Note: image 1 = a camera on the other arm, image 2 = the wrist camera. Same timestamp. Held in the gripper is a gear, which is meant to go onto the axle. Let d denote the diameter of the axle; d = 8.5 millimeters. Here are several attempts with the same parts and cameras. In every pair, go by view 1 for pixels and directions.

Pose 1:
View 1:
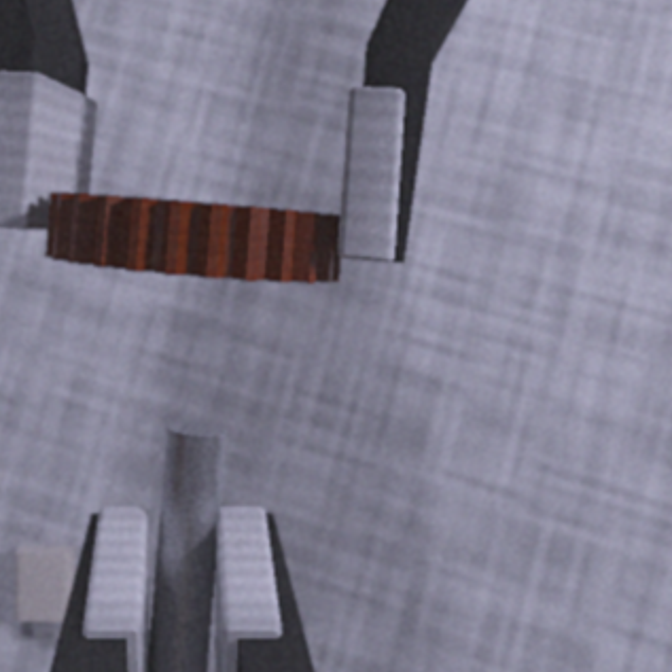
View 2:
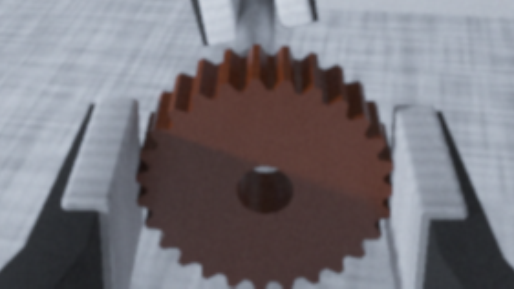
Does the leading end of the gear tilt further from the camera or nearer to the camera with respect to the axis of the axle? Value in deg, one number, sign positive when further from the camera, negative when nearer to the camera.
0
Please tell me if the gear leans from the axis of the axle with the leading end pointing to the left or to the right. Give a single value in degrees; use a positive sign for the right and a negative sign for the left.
0
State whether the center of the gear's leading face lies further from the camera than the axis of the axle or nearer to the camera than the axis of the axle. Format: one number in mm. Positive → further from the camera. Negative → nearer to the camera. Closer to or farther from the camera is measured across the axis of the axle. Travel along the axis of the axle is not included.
1.1

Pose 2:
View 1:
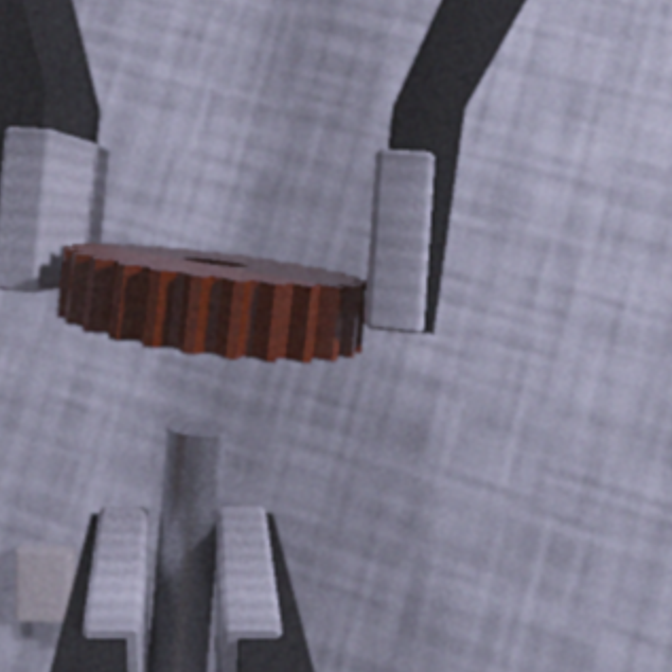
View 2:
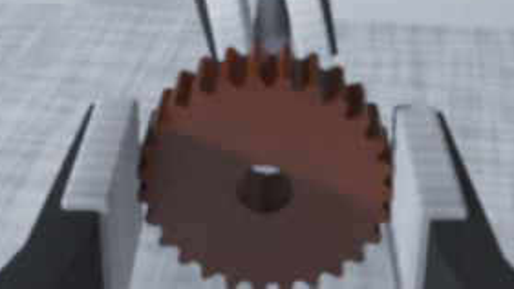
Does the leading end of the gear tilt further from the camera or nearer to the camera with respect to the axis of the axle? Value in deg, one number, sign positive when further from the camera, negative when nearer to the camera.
2
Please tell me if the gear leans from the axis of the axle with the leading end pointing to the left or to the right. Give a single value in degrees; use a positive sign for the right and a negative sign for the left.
-2
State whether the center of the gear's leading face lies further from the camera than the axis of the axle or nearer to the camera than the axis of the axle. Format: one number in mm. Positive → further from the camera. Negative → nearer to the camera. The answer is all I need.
-2.4

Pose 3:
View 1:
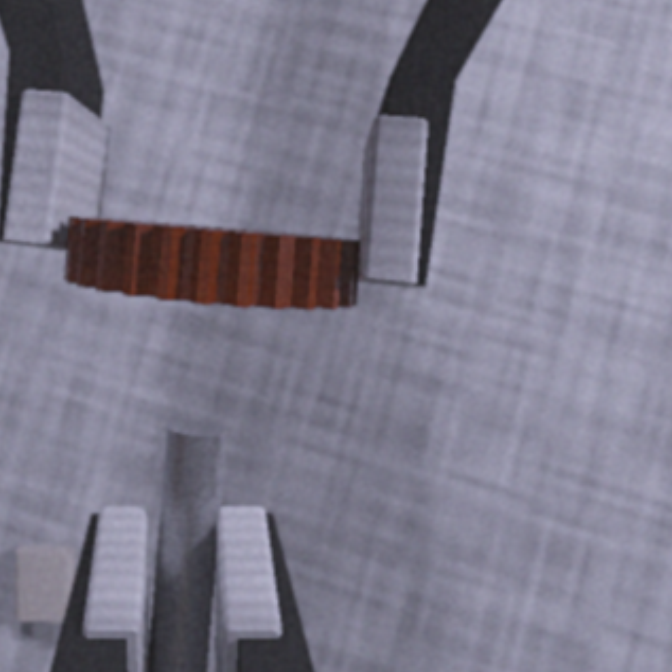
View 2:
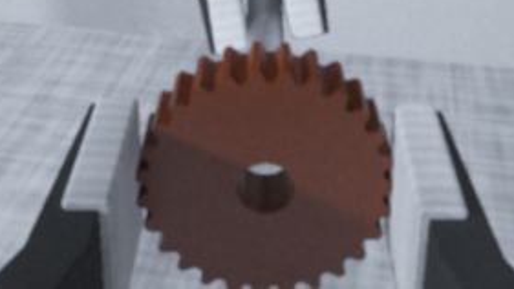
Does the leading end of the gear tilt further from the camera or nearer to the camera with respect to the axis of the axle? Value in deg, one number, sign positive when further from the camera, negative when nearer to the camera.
0
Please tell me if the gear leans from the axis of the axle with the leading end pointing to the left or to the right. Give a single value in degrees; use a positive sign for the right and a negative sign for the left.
0
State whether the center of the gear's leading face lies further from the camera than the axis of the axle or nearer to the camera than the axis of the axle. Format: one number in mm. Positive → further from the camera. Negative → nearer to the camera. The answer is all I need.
2.8

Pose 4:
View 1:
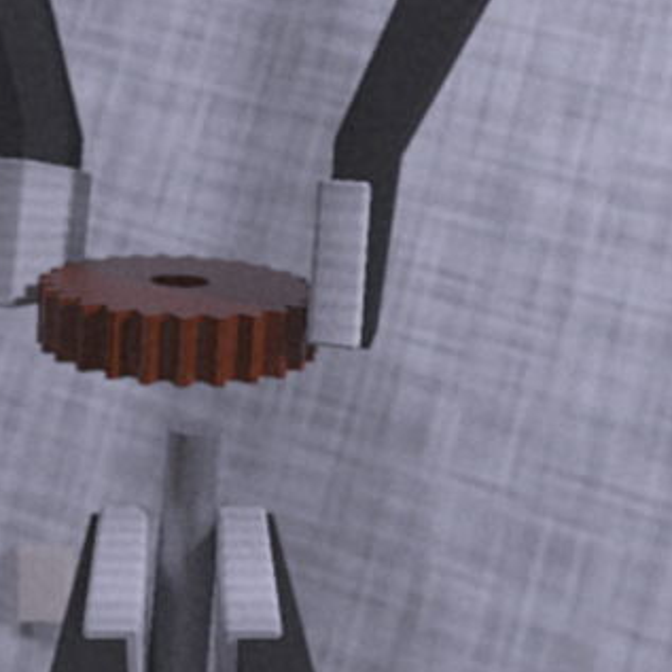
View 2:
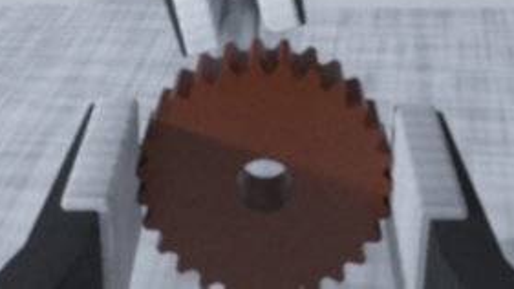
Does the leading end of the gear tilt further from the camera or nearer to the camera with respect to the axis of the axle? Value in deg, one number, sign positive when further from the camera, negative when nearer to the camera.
8
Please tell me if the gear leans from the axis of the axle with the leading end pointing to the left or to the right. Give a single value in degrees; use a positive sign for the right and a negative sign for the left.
2
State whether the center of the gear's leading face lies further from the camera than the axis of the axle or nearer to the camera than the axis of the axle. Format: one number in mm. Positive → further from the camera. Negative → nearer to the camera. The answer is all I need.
8.3
